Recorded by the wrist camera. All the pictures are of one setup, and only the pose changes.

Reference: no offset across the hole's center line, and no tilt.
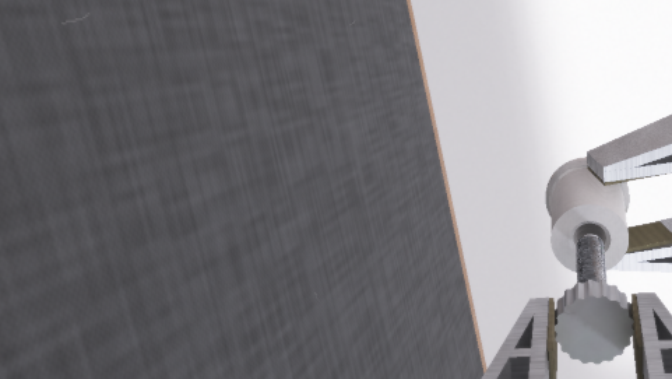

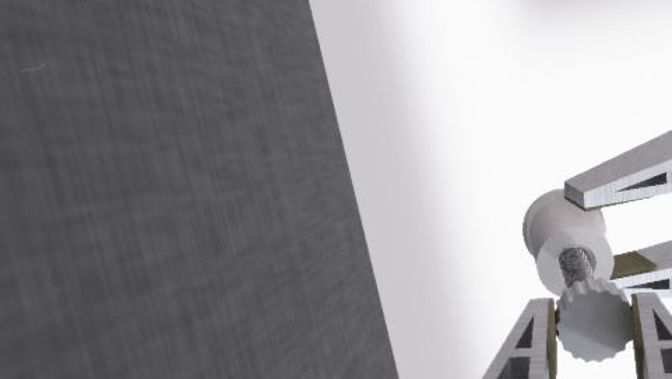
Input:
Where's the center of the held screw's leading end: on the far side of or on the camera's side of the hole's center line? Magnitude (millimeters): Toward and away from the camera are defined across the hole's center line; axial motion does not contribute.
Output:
Camera's side, 2.2 mm

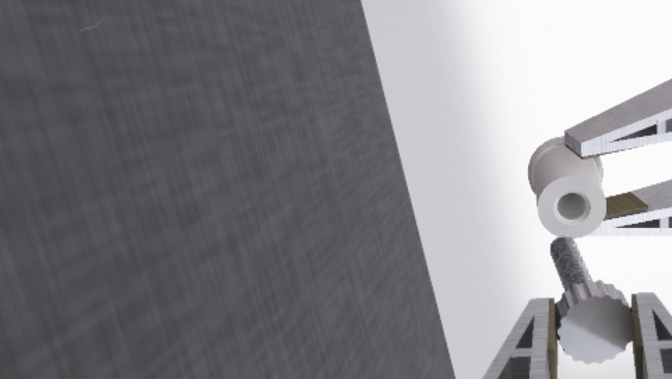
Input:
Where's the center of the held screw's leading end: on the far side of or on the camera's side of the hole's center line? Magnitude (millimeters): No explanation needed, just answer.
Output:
Camera's side, 5.3 mm

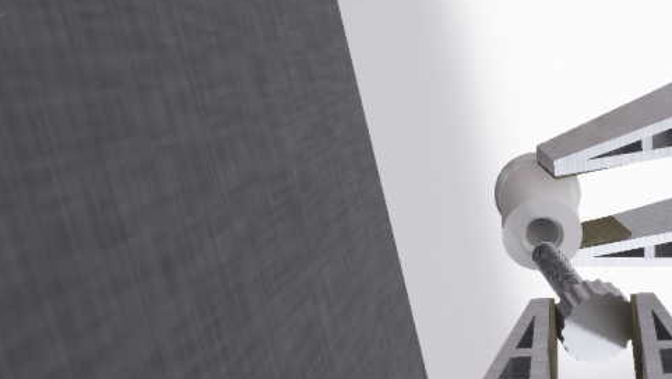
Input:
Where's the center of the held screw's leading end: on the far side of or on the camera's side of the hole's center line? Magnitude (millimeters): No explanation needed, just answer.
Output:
Far side, 3.9 mm

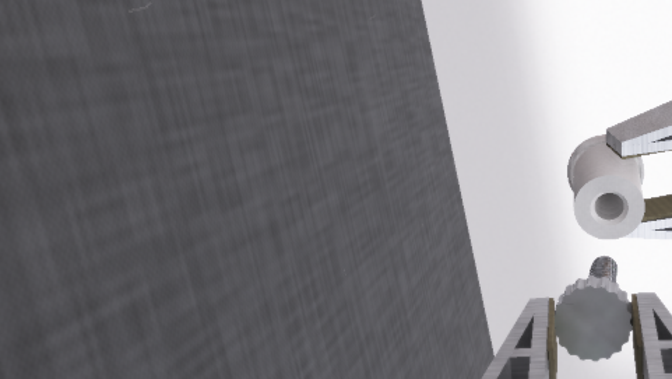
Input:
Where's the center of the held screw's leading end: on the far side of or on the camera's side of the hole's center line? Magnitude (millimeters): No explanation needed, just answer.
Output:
Far side, 2.5 mm

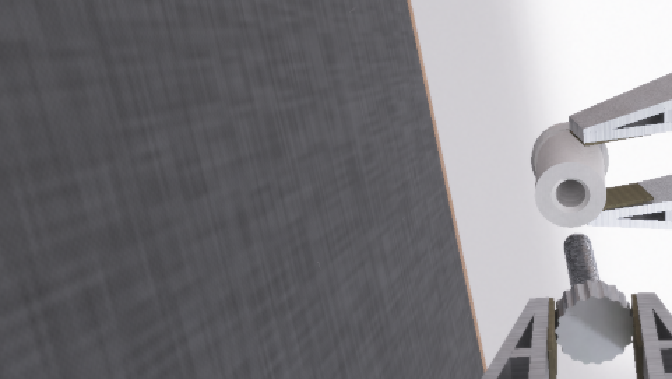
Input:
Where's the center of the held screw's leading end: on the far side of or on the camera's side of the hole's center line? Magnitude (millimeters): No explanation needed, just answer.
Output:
Far side, 0.5 mm

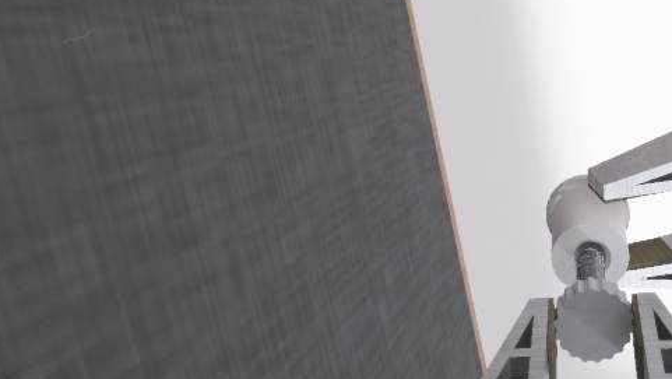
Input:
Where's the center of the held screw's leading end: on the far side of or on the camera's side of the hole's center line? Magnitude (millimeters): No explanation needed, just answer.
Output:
Camera's side, 0.3 mm

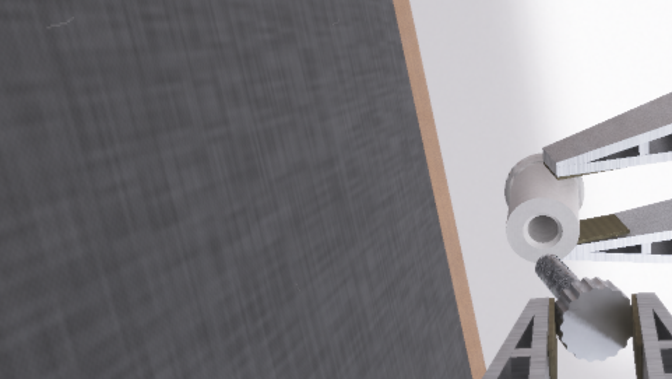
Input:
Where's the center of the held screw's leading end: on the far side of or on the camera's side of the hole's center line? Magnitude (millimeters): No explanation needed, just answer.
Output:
Camera's side, 0.5 mm
